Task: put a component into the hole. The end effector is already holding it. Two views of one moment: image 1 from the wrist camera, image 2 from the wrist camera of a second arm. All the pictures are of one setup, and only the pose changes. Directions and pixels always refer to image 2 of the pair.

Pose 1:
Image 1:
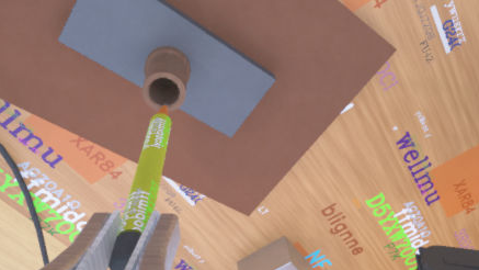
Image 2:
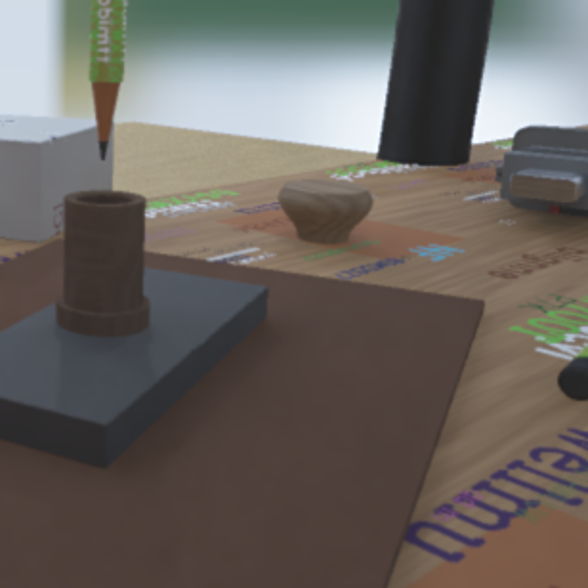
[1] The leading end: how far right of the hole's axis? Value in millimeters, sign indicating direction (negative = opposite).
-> -1

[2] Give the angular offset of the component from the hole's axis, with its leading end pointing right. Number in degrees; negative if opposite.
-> -1

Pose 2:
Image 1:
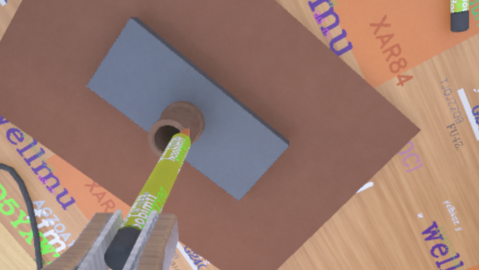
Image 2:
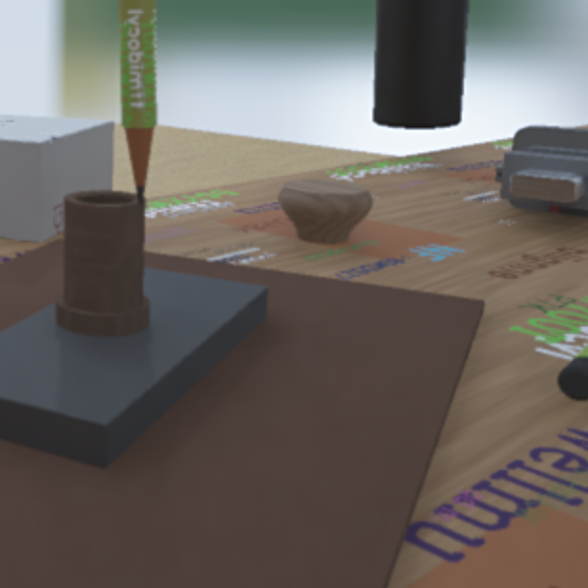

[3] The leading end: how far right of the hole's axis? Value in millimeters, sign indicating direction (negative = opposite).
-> 10

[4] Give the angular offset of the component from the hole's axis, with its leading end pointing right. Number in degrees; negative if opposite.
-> 3

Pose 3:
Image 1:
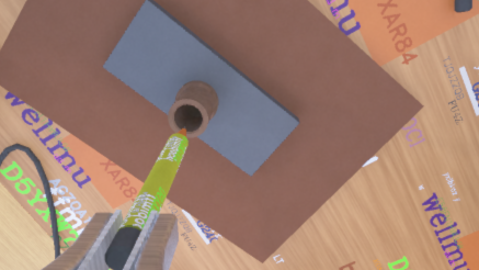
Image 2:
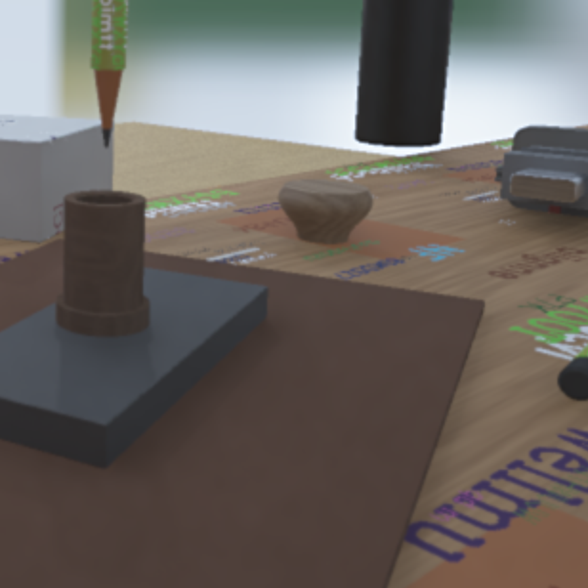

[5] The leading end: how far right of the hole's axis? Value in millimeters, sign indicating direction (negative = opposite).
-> 0

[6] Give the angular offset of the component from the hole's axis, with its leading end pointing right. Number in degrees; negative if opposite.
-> 0

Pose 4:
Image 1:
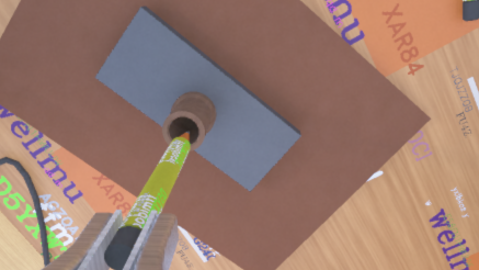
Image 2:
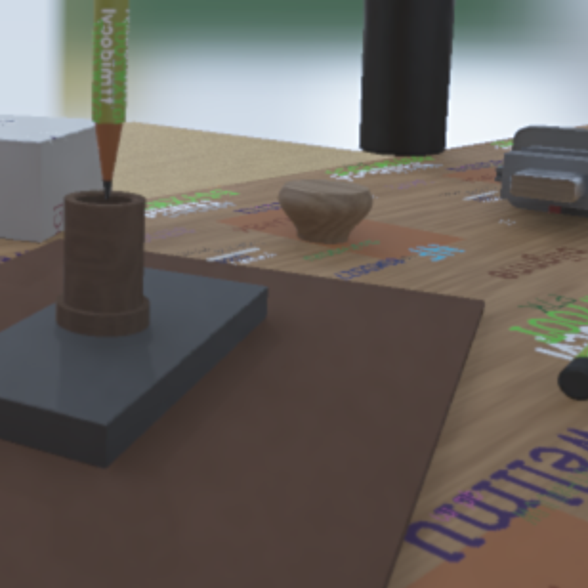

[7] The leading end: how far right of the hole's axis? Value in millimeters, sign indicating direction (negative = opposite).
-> 1

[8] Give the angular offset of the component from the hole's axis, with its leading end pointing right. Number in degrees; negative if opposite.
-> 0
